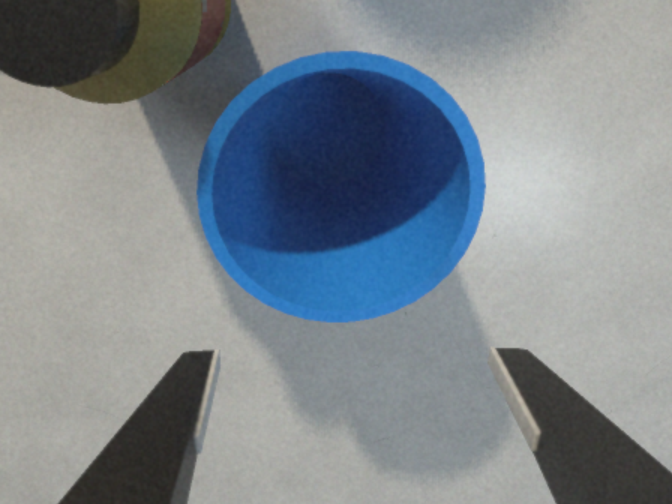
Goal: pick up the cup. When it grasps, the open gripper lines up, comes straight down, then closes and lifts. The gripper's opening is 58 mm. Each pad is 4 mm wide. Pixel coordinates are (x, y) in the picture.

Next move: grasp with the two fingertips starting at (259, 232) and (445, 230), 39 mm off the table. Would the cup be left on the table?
Yes.
